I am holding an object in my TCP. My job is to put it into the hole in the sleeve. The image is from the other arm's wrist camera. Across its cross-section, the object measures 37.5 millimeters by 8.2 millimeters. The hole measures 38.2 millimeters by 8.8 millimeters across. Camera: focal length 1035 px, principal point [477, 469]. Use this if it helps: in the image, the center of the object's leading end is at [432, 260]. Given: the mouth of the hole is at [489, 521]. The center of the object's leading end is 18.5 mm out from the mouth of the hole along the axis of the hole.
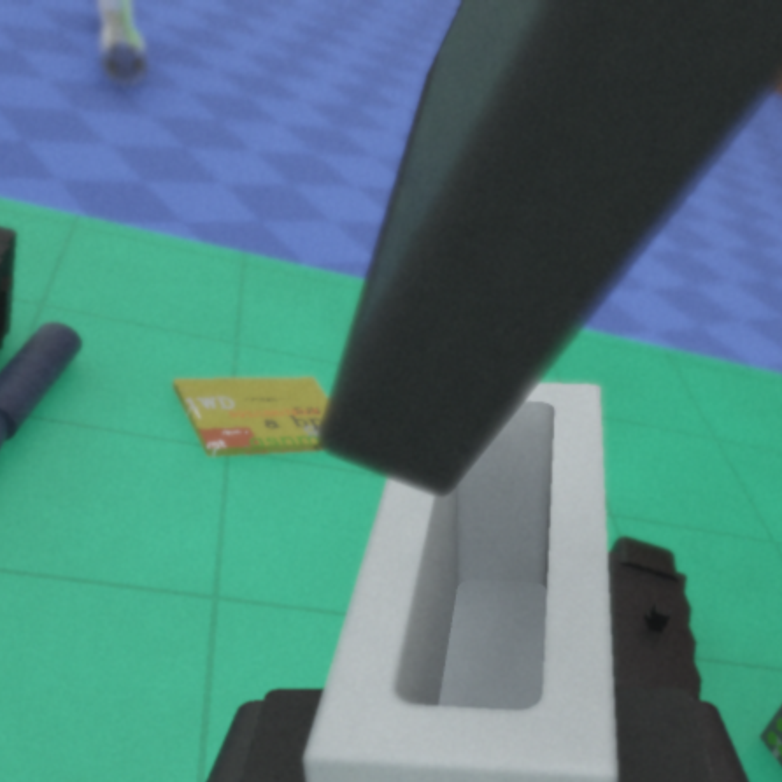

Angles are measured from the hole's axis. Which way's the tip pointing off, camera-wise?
Away from the camera.
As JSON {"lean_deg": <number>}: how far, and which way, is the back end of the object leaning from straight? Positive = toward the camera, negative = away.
{"lean_deg": 25}
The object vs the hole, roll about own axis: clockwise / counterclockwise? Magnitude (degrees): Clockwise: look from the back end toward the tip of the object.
Counterclockwise, 1°
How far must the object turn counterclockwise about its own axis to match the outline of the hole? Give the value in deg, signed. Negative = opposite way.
-1
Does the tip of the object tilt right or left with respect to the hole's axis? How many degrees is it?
Left, 24°
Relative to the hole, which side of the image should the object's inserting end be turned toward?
Right
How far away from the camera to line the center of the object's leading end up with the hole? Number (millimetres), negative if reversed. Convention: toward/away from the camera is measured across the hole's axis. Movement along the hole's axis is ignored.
-3.5
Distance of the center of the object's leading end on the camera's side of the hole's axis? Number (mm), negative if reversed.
-3.5
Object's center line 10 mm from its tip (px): [496, 148]
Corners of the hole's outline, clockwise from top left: [455, 398], [555, 401], [542, 712], [388, 704]
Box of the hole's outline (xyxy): [388, 398, 555, 712]
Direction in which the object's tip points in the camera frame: [-0.41, 0.51, 0.75]
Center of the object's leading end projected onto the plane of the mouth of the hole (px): [439, 496]
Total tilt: 34°
